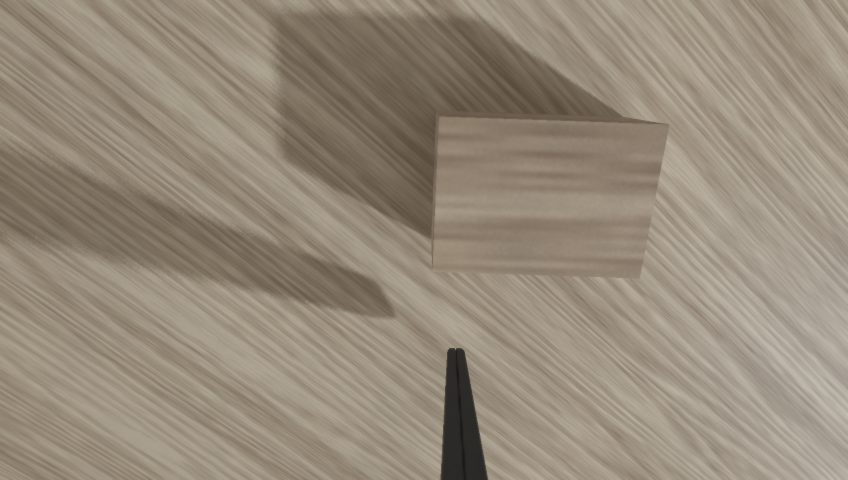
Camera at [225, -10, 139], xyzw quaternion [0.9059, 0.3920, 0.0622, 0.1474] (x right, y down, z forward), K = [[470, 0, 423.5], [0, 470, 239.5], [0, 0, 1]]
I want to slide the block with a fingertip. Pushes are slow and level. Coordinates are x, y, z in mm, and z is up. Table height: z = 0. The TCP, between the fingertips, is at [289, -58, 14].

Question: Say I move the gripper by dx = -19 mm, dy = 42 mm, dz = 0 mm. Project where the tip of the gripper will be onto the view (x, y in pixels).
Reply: [521, 222]

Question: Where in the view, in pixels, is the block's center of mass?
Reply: [533, 190]

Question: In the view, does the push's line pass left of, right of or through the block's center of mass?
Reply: Through it

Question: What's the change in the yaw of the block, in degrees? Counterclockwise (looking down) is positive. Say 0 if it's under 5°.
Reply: 0

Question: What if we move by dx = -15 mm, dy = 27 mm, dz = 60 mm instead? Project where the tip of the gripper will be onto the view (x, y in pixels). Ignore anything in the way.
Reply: [534, 405]
